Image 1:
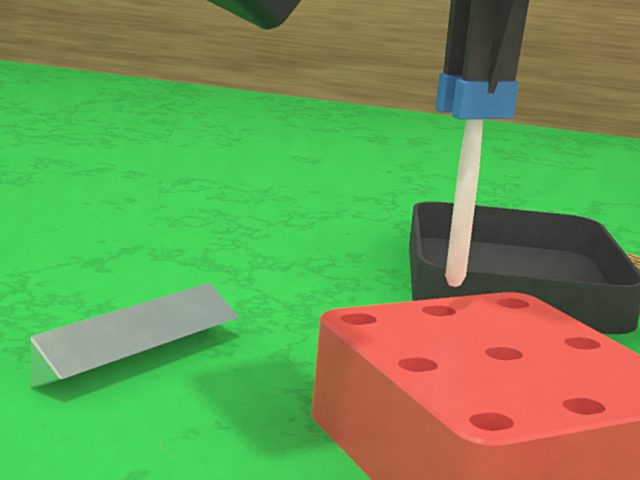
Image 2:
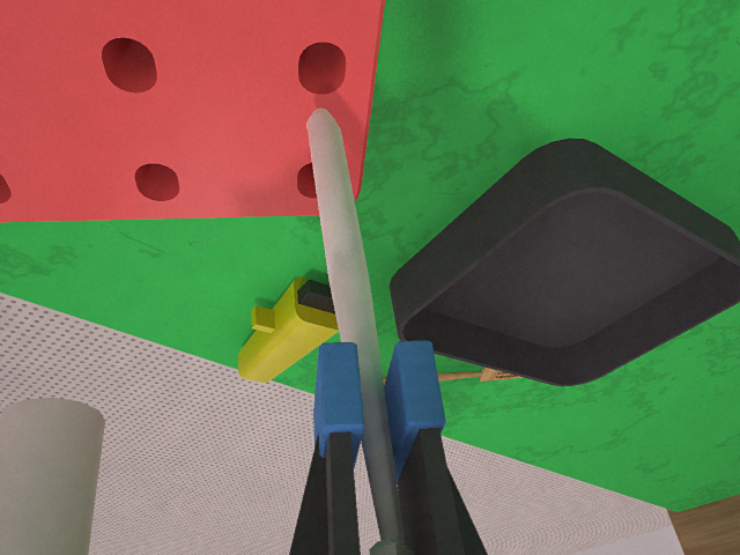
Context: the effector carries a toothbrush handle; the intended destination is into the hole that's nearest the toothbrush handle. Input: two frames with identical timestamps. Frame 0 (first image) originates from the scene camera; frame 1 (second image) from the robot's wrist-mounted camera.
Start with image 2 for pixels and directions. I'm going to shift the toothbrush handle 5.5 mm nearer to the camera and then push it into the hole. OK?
No. Roll the toothbrush handle 28° clockwise, as seen from its rear end. Then make that move, and push it straight in.
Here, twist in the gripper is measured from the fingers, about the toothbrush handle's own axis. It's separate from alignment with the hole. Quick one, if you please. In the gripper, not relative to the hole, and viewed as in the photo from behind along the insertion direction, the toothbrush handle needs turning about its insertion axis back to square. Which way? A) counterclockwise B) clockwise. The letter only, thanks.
B
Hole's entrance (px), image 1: x=439, y=310
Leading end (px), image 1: x=454, y=284
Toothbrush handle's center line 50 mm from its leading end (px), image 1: x=469, y=165
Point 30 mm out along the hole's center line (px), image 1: x=447, y=241
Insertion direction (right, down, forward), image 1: [-0.08, 0.95, 0.29]
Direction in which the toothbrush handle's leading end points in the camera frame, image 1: [-0.08, 0.96, 0.25]
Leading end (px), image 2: x=322, y=117
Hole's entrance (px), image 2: x=322, y=69
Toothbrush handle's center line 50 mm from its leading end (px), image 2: x=350, y=286
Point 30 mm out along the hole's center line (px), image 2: x=332, y=152
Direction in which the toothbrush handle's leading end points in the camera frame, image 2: [-0.15, -0.81, 0.57]
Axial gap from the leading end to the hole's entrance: 11.4 mm
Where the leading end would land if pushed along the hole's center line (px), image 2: x=318, y=88
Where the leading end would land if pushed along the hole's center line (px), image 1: x=451, y=310
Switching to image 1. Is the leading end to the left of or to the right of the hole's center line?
Right
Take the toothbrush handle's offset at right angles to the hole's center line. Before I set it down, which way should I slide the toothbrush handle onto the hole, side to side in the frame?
Left
